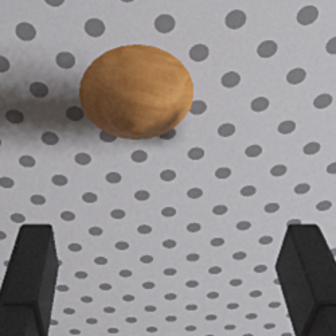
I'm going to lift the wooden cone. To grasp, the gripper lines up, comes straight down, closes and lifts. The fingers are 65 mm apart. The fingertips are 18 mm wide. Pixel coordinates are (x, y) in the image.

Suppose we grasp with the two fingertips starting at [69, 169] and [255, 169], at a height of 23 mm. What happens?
The fingers miss it, and close on air.
